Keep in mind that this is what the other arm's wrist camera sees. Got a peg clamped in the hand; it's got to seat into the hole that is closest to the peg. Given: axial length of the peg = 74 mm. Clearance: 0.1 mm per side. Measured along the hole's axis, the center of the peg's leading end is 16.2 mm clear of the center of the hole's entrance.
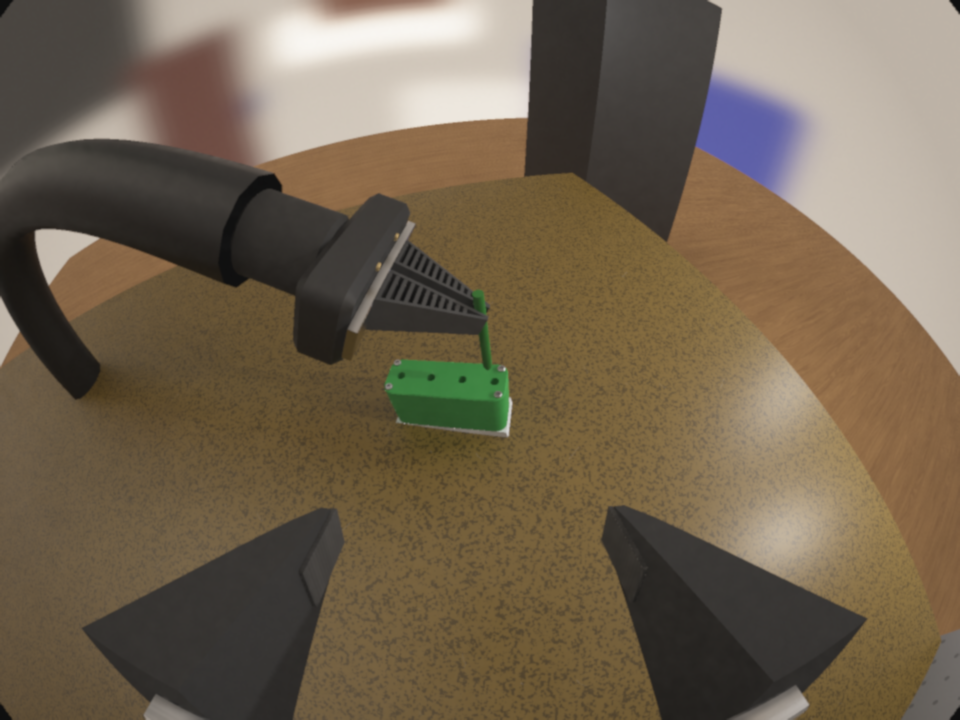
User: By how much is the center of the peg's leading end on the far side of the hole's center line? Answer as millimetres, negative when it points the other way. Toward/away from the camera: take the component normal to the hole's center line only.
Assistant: 0.3
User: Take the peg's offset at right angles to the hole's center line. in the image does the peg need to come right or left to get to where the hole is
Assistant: right
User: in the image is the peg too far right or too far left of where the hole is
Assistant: too far left
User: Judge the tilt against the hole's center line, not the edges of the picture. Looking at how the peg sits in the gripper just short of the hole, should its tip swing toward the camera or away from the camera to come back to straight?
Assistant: Its tip should swing 3.7° toward the camera.
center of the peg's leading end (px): [488, 368]
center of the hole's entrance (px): [494, 381]
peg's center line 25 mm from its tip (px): [485, 346]
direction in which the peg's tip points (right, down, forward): [0.09, 0.60, 0.79]
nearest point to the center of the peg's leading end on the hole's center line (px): [493, 368]
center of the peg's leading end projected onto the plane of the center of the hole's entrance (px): [489, 381]
